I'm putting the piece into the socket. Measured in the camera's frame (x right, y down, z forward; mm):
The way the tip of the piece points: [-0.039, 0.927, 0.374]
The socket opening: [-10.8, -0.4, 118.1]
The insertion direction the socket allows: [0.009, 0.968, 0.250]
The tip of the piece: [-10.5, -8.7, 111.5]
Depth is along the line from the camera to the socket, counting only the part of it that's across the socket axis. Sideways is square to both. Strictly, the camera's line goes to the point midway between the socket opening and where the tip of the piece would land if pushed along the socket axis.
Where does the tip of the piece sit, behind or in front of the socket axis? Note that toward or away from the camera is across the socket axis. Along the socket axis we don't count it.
in front
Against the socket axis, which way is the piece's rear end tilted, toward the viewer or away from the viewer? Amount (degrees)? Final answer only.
toward, 8°
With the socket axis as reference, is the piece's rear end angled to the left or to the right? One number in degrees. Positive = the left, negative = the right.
-2
